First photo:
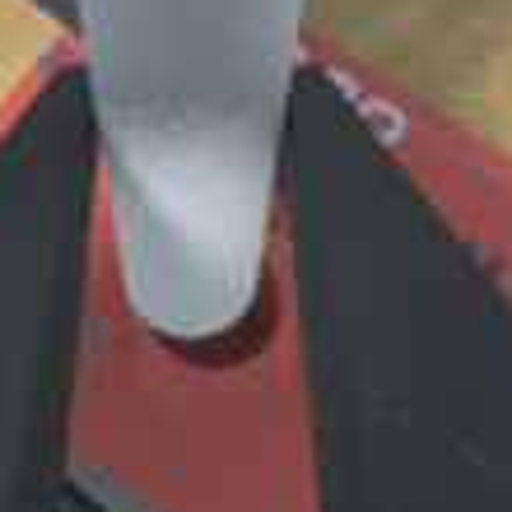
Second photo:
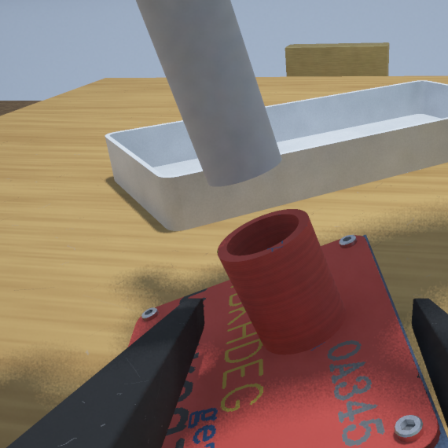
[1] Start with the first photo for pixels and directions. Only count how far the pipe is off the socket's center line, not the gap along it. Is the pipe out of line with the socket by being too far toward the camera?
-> Yes
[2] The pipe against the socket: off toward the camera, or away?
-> toward the camera
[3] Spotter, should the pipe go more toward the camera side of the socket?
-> No
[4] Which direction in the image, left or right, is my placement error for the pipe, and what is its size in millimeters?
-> Left, 3.3 mm
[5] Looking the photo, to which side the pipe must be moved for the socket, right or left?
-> Right
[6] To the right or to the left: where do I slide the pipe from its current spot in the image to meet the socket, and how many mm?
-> To the right, 3.3 mm
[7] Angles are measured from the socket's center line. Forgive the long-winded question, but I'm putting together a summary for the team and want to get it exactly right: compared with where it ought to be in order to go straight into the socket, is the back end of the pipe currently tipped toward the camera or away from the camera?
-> Toward
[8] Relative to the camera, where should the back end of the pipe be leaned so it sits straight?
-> Away from the camera
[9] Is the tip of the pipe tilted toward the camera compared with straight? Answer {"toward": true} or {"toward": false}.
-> {"toward": false}
